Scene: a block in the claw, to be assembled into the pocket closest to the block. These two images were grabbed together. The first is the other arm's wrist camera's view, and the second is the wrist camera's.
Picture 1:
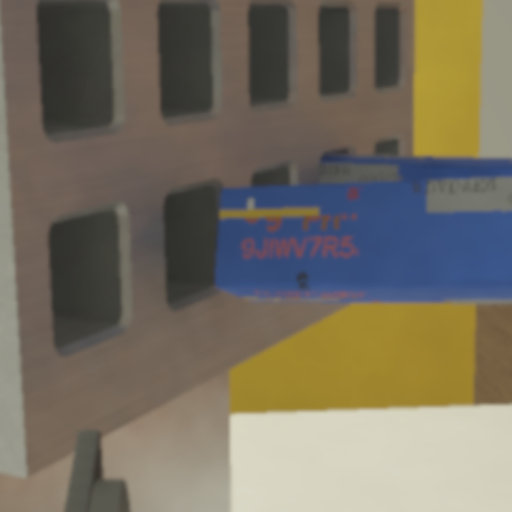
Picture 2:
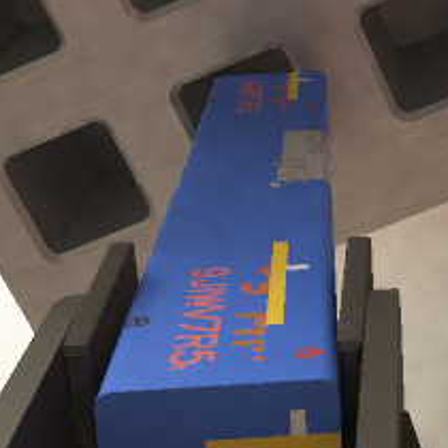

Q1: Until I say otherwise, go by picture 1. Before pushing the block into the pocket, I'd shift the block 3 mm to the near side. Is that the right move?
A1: No. Tilt the block's back end 4.7 degrees toward the bottom of the picture and 3.6 degrees to the near side, pivoting on its tip. Turn it 21.1 degrees counterclockwise, as seen from its back end. Then make that move, and slide it straight in.
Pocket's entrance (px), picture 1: (196, 243)
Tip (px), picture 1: (238, 246)
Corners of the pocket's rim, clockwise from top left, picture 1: (166, 196), (220, 183), (223, 285), (170, 307)
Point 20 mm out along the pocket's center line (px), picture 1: (318, 252)
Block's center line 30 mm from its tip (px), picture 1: (436, 243)
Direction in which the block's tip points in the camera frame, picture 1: [-0.89, 0.00, 0.46]
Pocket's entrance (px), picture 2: (251, 119)
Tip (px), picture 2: (273, 128)
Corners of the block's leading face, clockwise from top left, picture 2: (213, 76), (326, 71), (331, 178), (221, 184)
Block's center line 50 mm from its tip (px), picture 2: (255, 263)
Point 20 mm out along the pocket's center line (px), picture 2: (236, 174)
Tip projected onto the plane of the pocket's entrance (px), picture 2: (276, 114)
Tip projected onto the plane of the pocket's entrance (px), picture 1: (207, 244)
